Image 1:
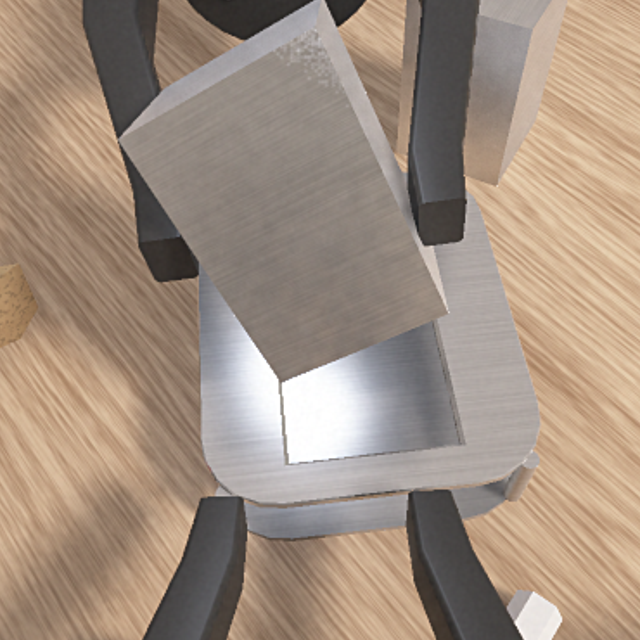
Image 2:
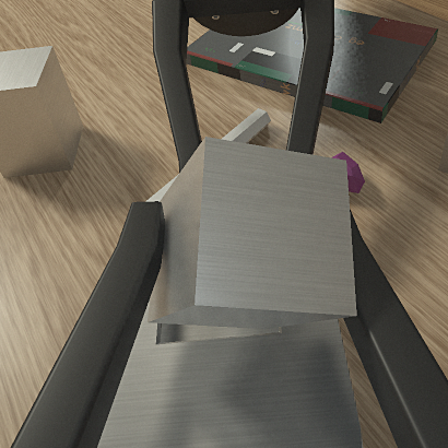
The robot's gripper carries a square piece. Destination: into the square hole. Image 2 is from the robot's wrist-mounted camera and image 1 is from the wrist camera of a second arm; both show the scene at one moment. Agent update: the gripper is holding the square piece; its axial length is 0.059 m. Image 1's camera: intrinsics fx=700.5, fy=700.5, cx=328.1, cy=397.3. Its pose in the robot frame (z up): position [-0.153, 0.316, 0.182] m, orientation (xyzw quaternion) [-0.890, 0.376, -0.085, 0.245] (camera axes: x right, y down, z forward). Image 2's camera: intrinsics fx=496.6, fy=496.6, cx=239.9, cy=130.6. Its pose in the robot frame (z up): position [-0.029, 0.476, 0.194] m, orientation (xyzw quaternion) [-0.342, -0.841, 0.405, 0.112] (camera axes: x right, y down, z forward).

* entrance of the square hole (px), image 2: x=217, y=283
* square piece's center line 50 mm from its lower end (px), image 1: x=252, y=106
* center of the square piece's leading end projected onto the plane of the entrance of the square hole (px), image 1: x=359, y=356
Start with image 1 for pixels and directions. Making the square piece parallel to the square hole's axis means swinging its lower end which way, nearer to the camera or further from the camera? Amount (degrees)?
further, 23.3°
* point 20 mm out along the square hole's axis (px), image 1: x=364, y=333
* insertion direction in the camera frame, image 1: [0.03, 0.50, 0.87]
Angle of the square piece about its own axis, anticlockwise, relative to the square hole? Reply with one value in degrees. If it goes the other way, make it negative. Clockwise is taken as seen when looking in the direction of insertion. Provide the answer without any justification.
-1.3
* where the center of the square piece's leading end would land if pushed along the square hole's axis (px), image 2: x=218, y=298
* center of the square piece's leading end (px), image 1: x=360, y=305
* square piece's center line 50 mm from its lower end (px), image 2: x=265, y=232
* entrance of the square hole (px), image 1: x=363, y=378
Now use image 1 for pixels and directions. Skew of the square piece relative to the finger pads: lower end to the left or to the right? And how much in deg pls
right, 19.7°
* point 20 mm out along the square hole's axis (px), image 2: x=211, y=252
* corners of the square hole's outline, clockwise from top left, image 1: x=276, y=321, x=430, y=304, x=461, y=442, x=288, y=461
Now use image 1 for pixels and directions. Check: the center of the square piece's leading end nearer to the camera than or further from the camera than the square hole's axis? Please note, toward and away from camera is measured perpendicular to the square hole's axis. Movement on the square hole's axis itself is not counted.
further
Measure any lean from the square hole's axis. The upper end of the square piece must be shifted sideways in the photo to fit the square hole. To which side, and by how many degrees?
Right, 26.3°
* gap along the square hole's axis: 22.2 mm
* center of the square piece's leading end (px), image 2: x=211, y=264
